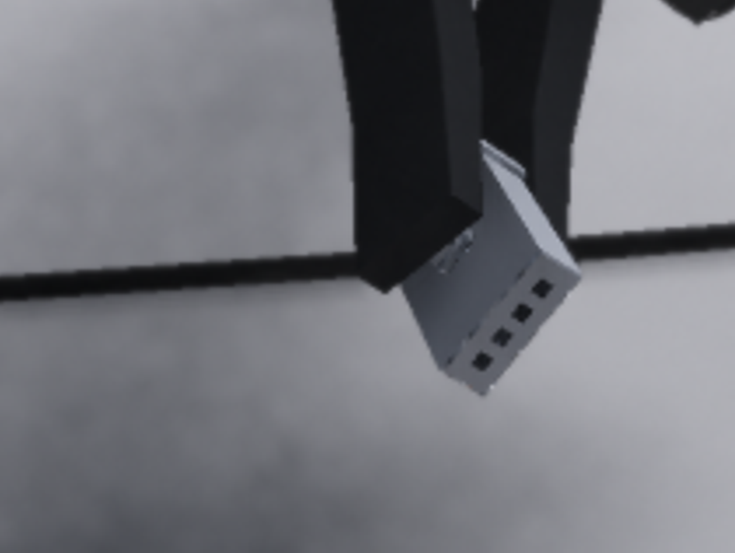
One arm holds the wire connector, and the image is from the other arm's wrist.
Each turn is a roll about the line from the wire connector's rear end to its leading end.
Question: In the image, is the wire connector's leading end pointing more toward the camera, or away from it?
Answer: Toward

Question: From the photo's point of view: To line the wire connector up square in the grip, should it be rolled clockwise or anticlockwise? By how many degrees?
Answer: 2° clockwise

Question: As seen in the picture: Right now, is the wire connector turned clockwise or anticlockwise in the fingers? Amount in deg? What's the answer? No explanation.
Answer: 2° anticlockwise
